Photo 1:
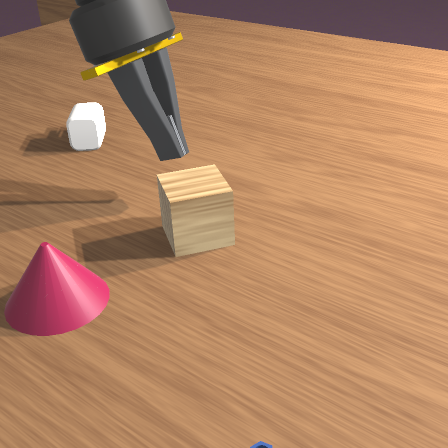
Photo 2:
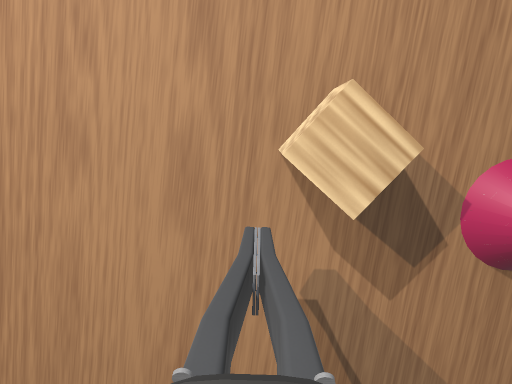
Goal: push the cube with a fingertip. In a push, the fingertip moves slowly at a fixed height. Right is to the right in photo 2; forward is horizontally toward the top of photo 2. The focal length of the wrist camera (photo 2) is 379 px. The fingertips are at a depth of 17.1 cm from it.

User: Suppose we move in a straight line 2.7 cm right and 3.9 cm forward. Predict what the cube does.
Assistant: It slides, and turns clockwise by about 25° (seen from above).
